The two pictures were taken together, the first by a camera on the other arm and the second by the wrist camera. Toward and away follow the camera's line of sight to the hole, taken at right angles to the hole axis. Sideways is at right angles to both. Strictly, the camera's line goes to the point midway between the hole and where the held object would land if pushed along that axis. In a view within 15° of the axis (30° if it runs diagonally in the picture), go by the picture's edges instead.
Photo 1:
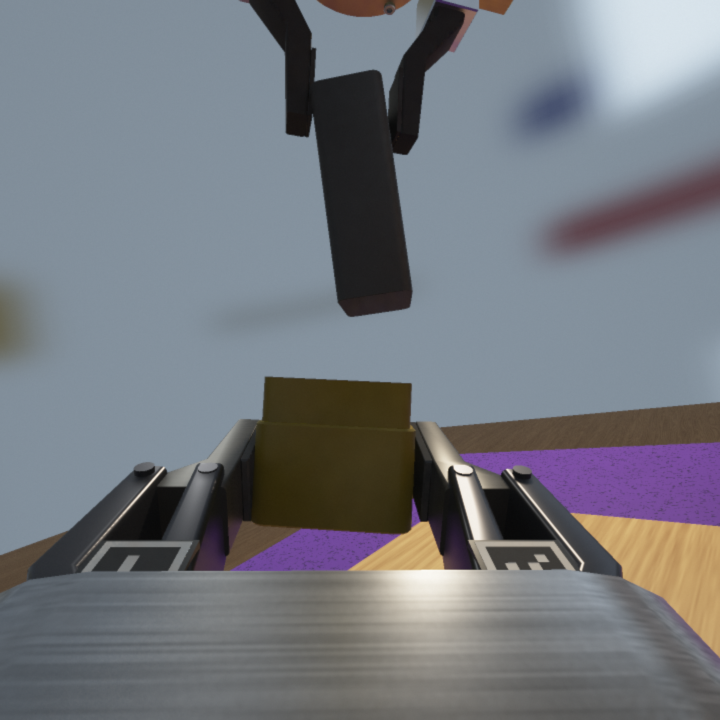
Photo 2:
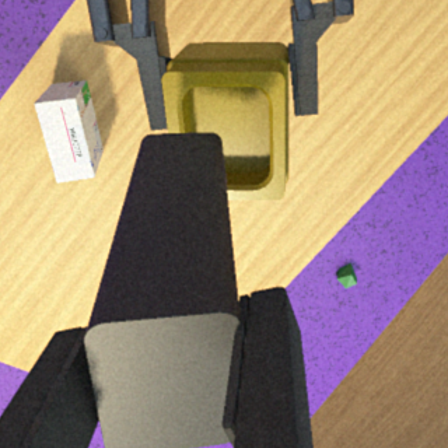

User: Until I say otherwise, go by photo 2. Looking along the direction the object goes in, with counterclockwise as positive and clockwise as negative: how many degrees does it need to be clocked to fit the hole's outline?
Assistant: 2.8°

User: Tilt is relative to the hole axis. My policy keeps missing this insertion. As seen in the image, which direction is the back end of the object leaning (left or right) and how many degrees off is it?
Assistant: Right, 9.6 degrees

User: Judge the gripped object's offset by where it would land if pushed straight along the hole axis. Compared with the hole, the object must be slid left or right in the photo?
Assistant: Right

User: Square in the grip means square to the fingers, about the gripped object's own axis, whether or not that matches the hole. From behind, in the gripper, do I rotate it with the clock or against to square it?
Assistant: against

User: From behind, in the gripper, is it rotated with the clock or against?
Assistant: with

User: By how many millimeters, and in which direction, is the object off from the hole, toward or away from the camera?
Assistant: 5 mm away from the camera
